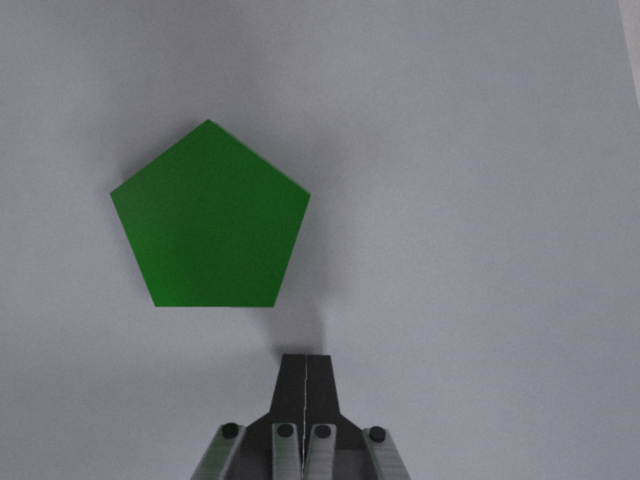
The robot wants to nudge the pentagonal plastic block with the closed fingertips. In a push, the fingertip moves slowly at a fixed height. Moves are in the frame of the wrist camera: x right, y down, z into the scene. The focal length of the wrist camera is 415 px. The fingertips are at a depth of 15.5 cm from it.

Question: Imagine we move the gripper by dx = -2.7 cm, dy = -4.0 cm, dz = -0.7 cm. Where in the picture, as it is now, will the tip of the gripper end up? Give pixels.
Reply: (230, 266)

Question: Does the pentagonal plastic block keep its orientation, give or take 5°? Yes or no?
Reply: Yes

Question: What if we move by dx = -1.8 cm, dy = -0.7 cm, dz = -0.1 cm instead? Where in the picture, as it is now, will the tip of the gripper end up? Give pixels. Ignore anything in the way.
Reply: (258, 355)
